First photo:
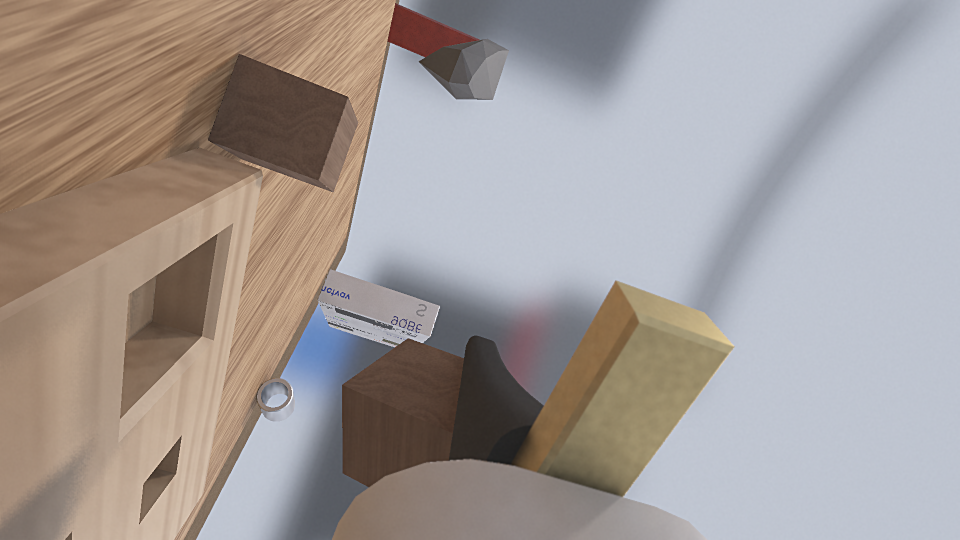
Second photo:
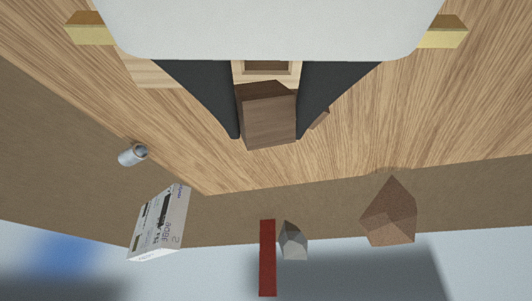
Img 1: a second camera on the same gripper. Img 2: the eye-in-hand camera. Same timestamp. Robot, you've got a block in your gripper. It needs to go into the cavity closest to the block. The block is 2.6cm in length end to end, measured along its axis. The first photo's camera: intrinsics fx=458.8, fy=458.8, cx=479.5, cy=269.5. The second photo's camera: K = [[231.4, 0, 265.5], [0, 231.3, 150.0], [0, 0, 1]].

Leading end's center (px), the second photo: [256, 103]
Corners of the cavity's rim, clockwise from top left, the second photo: [240, 29], [292, 29], [288, 72], [244, 72]
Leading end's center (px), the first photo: [376, 401]
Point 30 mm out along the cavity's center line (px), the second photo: [266, 87]
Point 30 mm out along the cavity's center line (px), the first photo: [329, 367]
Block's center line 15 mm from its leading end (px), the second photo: [263, 114]
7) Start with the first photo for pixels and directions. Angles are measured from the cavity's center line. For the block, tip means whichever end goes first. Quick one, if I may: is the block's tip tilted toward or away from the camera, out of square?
Away
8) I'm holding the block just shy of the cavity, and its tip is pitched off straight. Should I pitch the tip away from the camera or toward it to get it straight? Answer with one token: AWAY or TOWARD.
TOWARD
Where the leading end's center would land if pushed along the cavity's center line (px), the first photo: [178, 343]
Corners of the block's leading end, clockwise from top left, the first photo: [341, 384], [407, 337], [403, 415], [342, 473]
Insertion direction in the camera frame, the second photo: [0.00, -0.84, 0.54]
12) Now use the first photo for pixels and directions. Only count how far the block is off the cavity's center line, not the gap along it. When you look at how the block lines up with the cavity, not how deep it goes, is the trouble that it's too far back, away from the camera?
Yes
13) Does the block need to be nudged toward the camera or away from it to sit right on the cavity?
Toward it
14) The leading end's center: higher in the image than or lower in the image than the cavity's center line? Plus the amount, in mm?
3.9 mm lower
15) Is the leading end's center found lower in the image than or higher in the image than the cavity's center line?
Lower
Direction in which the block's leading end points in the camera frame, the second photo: [-0.27, -0.48, 0.84]
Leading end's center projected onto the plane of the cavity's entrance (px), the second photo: [257, 52]
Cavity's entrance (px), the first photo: [181, 322]
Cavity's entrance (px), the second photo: [266, 52]
